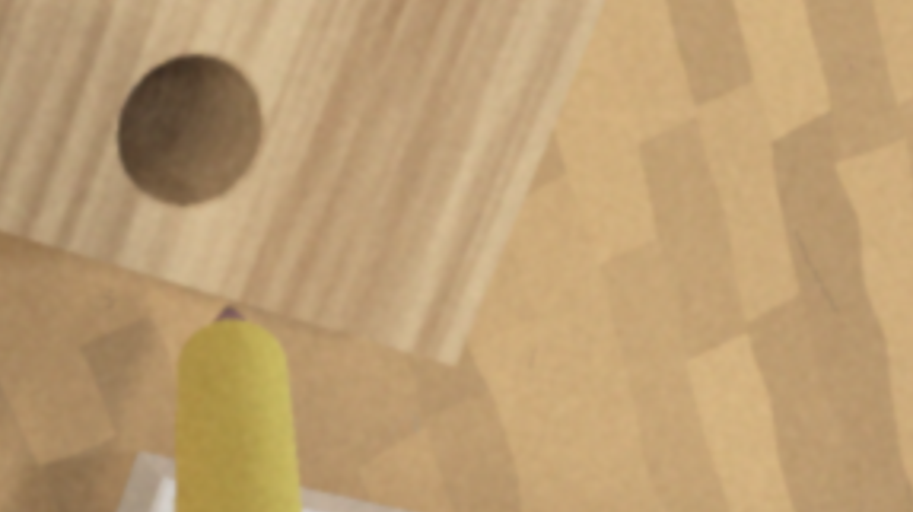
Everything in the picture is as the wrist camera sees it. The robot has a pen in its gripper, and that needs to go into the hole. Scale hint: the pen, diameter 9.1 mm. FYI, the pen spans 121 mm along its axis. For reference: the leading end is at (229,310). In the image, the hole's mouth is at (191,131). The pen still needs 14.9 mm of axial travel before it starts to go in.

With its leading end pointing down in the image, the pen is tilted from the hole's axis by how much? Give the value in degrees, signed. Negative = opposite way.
-4
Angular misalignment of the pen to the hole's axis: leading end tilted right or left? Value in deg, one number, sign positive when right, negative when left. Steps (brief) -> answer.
Leading end at (229,310)
30 mm back along its center line: (236,472)
If it were straight, that would be at (381,436)
The difference has a component of 134.0 px left
At about 12.47 px/mm, that's 134.0 / 12.47 = 10.7 mm
Its rear end leans asin(10.7 / 30) = 21° that way, so its leading end points right
So: +21
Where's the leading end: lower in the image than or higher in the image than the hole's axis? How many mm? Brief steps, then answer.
Leading end at (229,310), hole at (191,131)
Gap along the axis ≈ 14.9 mm
Pushed straight in, it lands at (170,261)
Its miss has a component of 128.0 px down in the image
Scale that way ≈ 10.15 px/mm
Offset = 128.0 / 10.15 = 12.6 mm
So: 12.6 mm lower
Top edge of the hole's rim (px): (192,55)
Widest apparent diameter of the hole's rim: 156 px
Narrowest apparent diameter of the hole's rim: 140 px
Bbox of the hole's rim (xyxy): [117, 55, 263, 206]
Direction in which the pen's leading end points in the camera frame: [0.05, -0.33, 0.94]
